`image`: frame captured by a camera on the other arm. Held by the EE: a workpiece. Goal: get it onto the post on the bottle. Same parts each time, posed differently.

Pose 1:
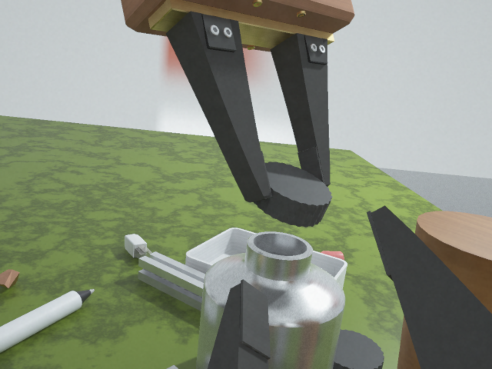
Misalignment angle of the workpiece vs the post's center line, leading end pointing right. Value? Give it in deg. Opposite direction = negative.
-14
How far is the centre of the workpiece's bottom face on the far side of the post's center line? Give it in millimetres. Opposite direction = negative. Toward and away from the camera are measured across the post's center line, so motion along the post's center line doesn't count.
-0.1
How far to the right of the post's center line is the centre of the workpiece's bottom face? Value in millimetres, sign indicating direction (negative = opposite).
-0.1
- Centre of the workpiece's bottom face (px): (285, 203)
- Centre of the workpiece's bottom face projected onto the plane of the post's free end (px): (279, 244)

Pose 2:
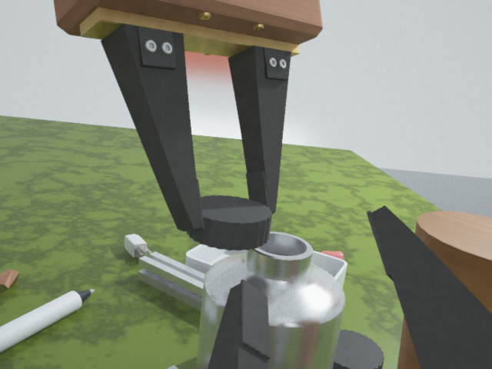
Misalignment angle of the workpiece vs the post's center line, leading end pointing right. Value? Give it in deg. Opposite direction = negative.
0
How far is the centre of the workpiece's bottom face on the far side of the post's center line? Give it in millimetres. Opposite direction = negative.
-19.2
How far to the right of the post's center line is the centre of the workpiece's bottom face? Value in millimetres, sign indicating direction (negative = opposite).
-29.1
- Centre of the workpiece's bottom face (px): (227, 233)
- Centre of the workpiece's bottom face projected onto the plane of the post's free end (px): (225, 251)

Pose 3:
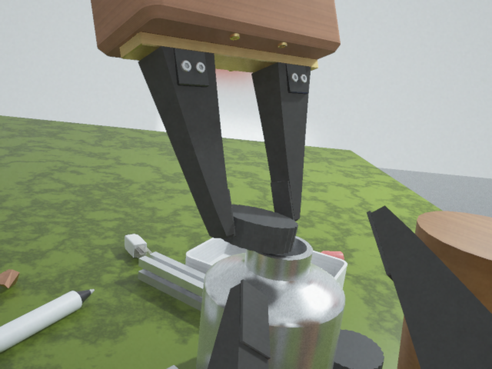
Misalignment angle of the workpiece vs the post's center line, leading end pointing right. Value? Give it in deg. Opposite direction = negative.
-6
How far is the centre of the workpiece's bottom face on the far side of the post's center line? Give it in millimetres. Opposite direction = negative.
-9.5
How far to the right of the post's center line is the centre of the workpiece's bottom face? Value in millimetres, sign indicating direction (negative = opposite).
-14.8
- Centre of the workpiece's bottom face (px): (253, 239)
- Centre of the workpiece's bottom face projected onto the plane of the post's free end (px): (253, 246)

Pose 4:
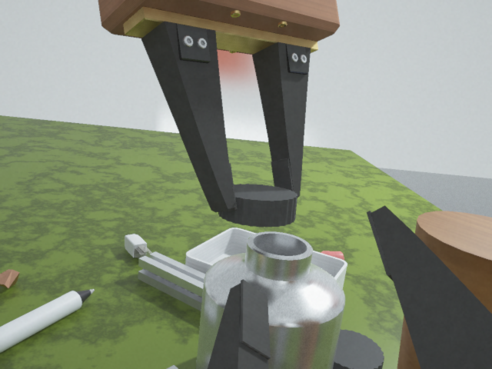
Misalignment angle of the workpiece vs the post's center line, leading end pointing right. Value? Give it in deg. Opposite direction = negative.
3
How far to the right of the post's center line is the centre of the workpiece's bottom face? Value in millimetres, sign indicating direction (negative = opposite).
-15.2
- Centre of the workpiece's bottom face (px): (256, 215)
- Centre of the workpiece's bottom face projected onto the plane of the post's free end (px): (253, 241)

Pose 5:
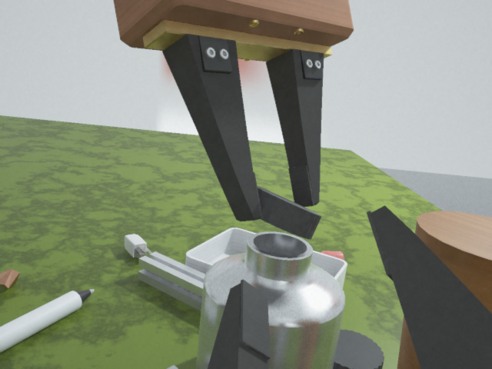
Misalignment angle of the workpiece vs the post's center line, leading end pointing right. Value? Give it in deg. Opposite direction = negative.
-17
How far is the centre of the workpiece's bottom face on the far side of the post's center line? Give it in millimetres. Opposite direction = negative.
-2.0
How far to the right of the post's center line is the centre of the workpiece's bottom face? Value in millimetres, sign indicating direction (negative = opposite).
-4.0
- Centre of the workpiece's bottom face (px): (275, 222)
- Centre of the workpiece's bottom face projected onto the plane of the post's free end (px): (272, 244)

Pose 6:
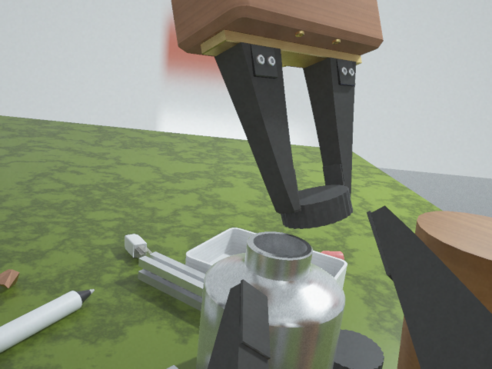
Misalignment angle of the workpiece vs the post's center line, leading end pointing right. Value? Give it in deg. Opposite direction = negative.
20
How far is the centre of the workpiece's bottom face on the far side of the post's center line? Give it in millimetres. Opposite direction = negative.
23.8
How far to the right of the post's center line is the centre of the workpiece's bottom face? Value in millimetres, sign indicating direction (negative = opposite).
19.2
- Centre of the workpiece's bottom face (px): (317, 216)
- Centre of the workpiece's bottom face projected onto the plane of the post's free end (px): (314, 234)

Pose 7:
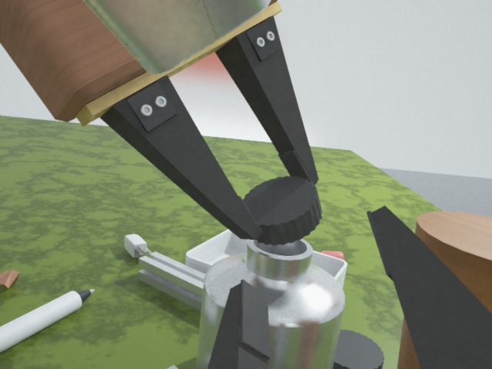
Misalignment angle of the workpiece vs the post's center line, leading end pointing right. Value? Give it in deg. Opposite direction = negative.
19
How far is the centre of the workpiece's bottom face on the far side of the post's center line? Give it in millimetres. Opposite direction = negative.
-0.1
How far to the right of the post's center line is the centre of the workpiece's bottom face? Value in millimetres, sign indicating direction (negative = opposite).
0.2
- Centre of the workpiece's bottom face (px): (283, 218)
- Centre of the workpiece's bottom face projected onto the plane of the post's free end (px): (280, 244)

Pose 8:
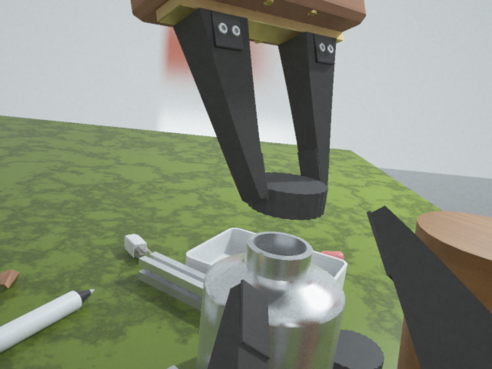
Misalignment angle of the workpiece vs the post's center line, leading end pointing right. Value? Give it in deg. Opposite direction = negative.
0
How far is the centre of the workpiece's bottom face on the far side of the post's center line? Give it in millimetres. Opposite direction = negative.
0.0
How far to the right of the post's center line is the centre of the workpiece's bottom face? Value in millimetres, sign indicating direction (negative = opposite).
0.0
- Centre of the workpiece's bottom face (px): (285, 206)
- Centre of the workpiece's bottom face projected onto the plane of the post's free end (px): (280, 243)
